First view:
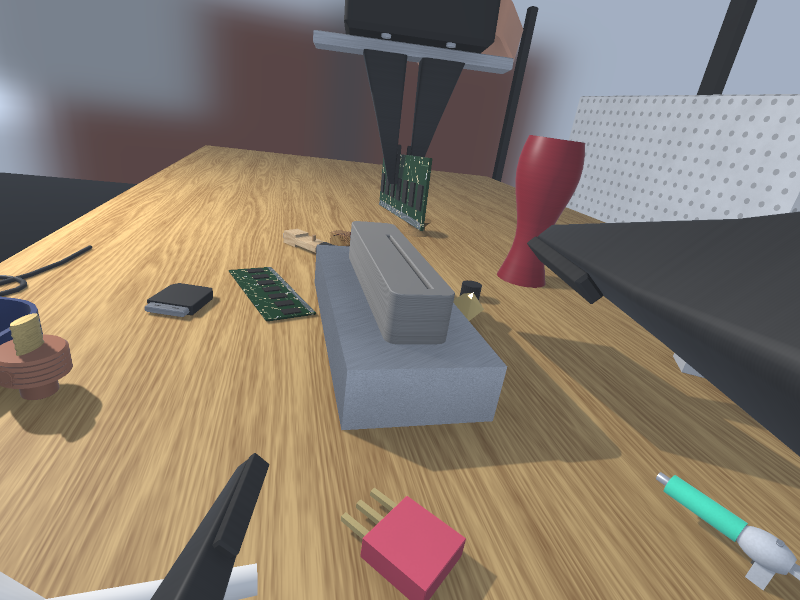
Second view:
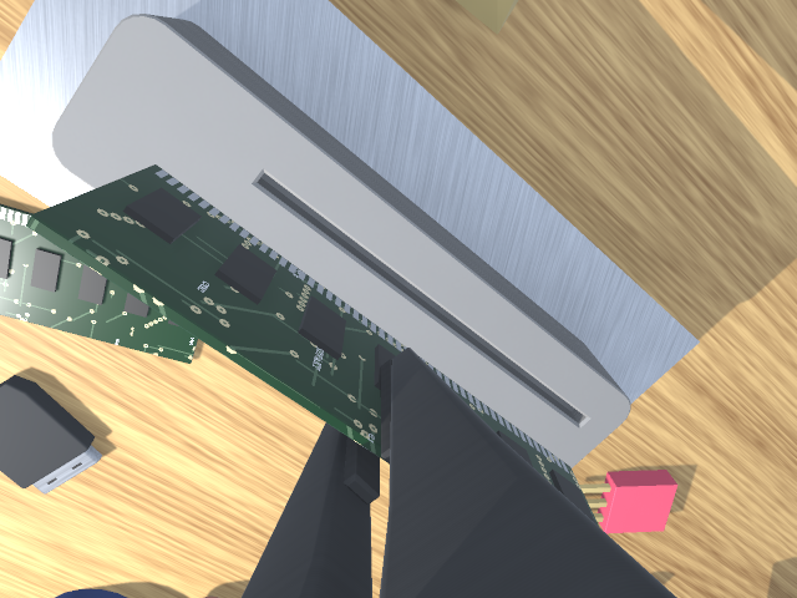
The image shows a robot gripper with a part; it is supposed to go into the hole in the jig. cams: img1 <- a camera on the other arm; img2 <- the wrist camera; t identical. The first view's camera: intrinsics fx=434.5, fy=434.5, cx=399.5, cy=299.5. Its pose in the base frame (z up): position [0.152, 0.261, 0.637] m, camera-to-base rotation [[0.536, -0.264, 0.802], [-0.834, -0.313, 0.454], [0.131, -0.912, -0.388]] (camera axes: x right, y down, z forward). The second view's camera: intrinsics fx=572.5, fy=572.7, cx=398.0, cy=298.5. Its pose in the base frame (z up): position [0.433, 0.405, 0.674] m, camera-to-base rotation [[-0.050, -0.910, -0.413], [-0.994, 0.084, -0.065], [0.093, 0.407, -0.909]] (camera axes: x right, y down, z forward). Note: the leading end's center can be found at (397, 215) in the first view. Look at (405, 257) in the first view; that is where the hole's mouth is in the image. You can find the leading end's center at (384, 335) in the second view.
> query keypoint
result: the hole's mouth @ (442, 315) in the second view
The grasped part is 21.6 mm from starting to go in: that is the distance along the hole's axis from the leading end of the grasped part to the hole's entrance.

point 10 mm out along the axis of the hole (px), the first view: (408, 241)
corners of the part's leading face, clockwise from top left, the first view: (379, 205), (381, 205), (421, 230), (419, 230)
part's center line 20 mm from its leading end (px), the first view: (401, 183)
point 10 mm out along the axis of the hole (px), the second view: (449, 335)
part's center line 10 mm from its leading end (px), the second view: (385, 360)
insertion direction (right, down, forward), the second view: [-0.09, -0.41, 0.91]
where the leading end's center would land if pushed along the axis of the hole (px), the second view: (377, 290)
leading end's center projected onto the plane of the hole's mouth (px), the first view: (393, 249)
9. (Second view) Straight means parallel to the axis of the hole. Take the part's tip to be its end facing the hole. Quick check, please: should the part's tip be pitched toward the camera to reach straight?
Yes
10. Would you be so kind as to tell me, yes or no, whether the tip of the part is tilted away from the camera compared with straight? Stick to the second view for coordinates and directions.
Yes
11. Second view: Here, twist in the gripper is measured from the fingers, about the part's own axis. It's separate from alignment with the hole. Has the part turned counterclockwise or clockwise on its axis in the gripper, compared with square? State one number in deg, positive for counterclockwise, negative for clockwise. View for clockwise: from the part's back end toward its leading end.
10
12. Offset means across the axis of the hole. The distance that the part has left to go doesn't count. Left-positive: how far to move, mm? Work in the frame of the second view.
-12.6 mm
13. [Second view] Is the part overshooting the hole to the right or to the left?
left
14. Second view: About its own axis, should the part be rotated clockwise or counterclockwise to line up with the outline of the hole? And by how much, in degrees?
1 degree clockwise
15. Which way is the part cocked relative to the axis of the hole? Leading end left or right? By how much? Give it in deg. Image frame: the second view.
3 degrees right
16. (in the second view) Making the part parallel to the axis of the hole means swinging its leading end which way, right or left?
left
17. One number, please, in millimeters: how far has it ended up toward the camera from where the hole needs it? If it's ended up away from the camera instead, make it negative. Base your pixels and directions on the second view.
+10.2 mm
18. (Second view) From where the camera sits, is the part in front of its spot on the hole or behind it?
in front
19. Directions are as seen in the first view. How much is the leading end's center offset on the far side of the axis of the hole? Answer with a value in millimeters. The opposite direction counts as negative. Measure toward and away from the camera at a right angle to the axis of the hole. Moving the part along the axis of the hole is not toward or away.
13.8
